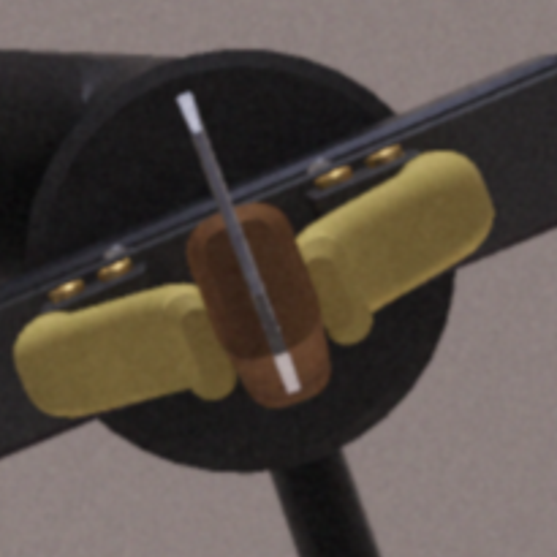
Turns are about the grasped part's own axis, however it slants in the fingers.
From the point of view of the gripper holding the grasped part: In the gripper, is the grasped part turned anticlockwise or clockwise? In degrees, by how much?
Anticlockwise, 3 degrees
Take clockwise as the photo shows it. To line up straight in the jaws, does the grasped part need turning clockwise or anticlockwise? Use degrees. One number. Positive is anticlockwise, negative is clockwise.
+3
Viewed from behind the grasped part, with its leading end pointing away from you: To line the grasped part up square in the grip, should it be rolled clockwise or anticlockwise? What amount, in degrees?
Clockwise, 3 degrees
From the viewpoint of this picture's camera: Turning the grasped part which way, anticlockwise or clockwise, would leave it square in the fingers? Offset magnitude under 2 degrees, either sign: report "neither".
Anticlockwise
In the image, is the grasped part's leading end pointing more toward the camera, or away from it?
Toward
